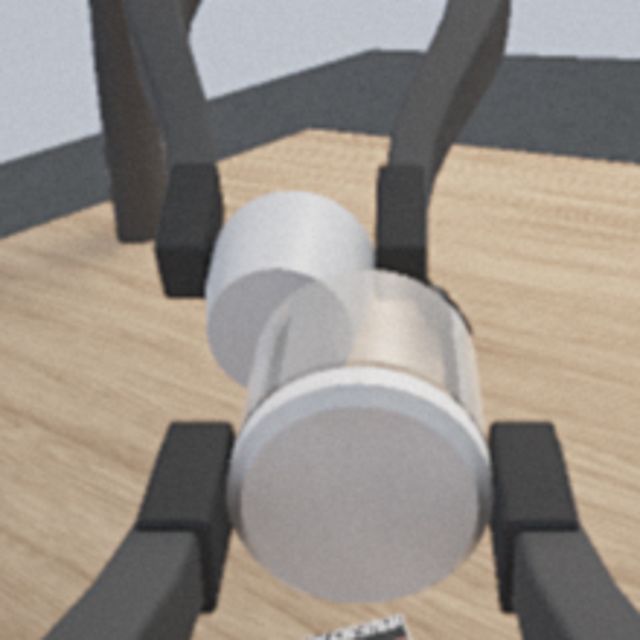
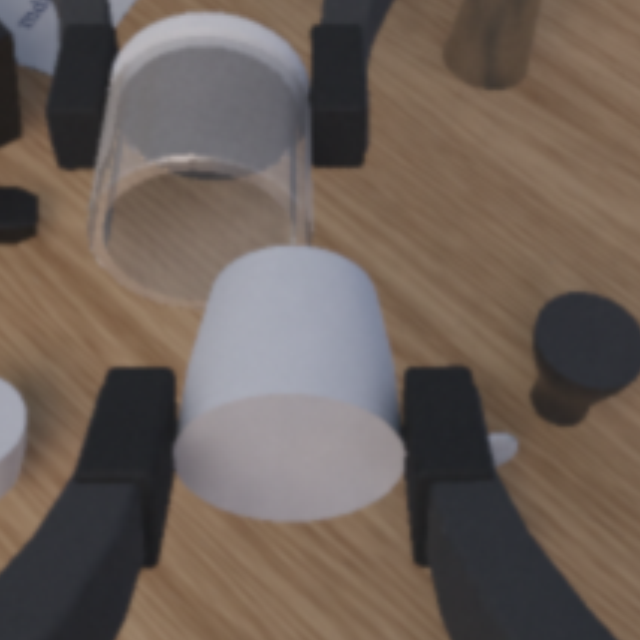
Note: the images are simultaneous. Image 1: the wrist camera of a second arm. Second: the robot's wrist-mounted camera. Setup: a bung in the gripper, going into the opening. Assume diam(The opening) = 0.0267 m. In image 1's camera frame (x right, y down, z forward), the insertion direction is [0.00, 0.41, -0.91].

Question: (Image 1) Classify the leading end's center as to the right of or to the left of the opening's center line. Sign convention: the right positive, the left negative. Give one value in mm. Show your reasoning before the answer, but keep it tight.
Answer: Leading end at [279, 334], opening at [365, 369]
Gap along the axis ≈ 11.2 mm
Pushed straight in, it lands at [273, 371]
Its miss has a component of 91.7 px to the left
Scale that way ≈ 7.05 px/mm
Offset = 91.7 / 7.05 = 13.0 mm
Final answer: -13.0
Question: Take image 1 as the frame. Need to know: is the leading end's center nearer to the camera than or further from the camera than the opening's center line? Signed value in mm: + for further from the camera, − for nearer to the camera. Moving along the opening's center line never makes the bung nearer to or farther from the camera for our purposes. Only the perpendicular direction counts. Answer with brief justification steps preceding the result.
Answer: Image 1: leading end at [279, 334], opening at [365, 369]
Image 2: leading end at [293, 301], opening at [199, 239]
Let g be the gap along the axis, d the offset away from image 1's camera, and s the offset to the right in image 1
s ≈ -13.0 mm
In image 1 it looks 4.7 mm out along the axis: 0.49 g - 0.87 d - 0.07 s = 4.7
In image 2 it looks 7.3 mm out along the axis: 0.74 g + 0.65 d + 0.17 s = 7.3
Solving: g = 11.2 mm, d = 1.9 mm
Final answer: +1.9
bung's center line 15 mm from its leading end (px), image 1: [289, 291]
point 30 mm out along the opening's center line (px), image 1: [369, 280]
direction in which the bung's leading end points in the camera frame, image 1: [-0.02, 0.41, -0.91]
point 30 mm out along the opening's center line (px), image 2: [185, 421]
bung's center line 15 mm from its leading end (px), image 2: [291, 395]
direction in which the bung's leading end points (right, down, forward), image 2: [-0.01, -0.71, 0.70]
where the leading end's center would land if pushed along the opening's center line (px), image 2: [294, 239]
